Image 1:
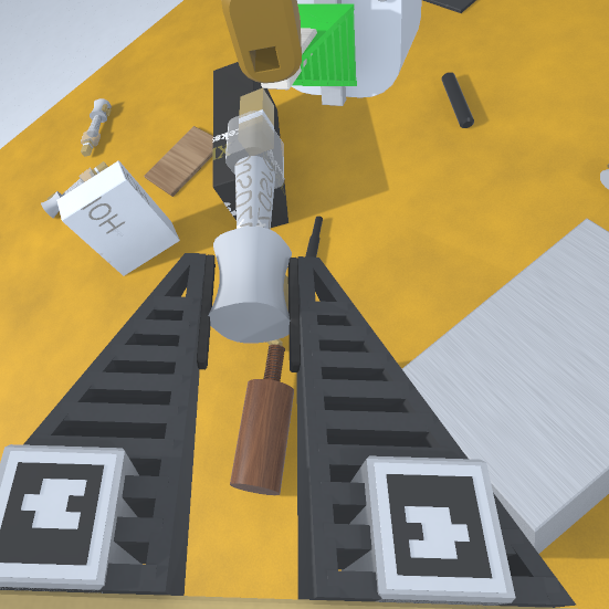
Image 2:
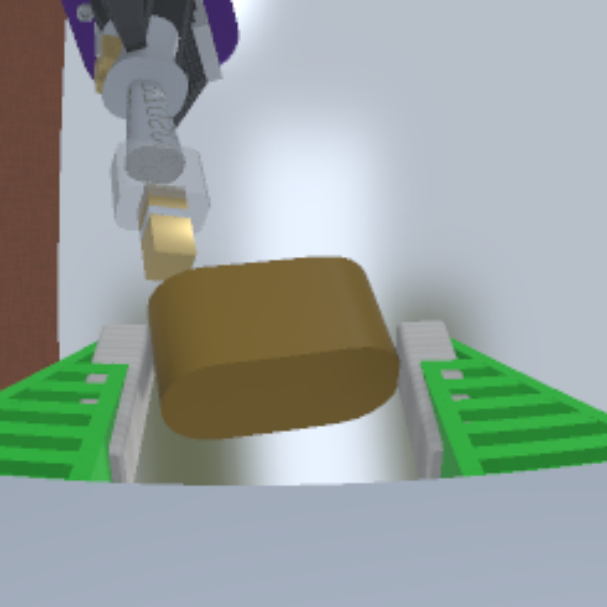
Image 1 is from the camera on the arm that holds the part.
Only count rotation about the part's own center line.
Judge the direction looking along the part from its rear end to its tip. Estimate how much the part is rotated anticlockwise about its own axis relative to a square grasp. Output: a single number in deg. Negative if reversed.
29

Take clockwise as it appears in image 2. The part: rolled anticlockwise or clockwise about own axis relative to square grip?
clockwise

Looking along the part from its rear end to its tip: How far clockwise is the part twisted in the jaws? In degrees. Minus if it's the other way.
-29

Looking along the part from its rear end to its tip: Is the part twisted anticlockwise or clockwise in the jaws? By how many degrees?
anticlockwise, 29 degrees
